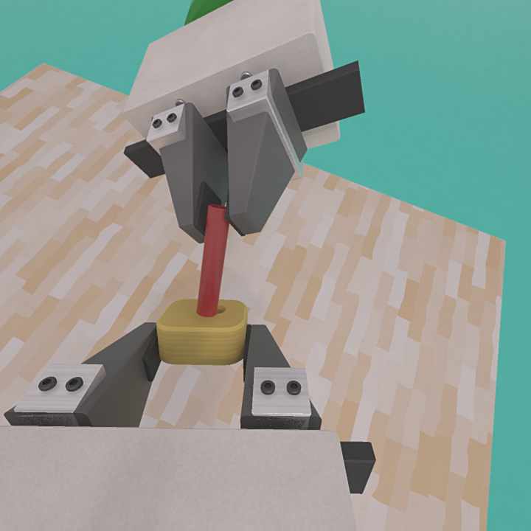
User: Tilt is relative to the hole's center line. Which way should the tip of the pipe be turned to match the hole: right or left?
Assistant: Right
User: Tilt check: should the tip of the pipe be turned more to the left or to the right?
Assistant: right
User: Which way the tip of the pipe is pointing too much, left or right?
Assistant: It points too much to the left.
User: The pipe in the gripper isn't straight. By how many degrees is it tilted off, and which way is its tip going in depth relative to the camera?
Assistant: 3°, tip away from the camera
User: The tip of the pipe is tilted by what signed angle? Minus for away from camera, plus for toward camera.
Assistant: -3°
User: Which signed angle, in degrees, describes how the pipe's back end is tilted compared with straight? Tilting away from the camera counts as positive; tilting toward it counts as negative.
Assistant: -3°
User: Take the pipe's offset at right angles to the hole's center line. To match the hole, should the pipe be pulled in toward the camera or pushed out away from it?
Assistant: Pushed out
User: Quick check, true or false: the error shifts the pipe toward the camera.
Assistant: True
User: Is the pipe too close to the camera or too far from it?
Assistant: Too close
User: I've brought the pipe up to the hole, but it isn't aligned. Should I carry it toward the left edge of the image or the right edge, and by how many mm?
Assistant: The right edge, 4.1 mm
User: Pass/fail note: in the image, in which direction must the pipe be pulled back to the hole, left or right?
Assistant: Right
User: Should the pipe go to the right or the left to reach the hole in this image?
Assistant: The right
